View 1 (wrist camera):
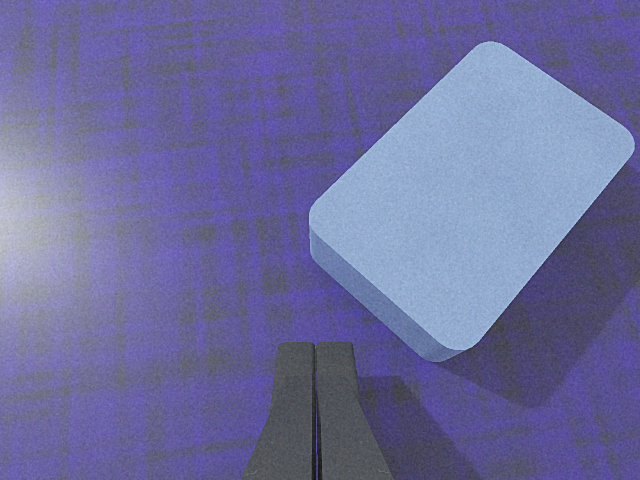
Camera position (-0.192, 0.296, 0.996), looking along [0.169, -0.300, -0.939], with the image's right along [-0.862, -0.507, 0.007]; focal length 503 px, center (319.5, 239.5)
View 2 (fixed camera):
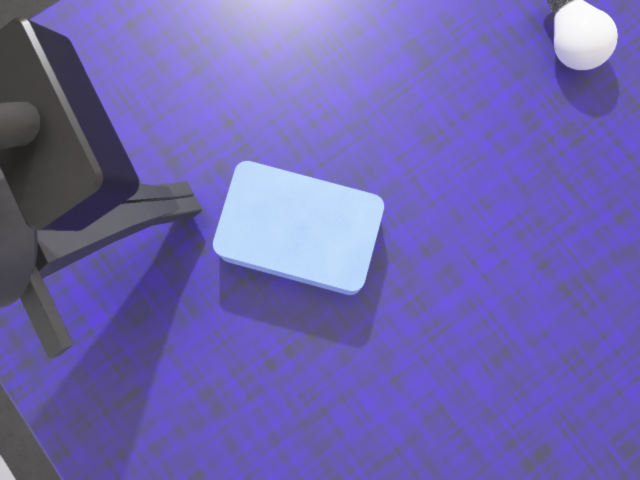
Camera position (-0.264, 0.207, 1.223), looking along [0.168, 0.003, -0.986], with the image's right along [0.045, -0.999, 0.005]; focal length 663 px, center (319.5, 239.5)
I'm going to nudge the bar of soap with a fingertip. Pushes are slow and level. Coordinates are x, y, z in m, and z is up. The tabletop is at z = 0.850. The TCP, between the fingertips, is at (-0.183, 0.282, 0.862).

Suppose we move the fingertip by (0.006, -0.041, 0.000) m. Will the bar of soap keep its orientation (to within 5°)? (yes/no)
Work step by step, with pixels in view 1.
The push goes from (315, 358) to (368, 222).
In view 1, it goes mostly up.
The center of mass is at (464, 197).
The push's line passes left of the center of mass.
Pushing up, left of the center of mass, turns it clockwise.
Answer: no
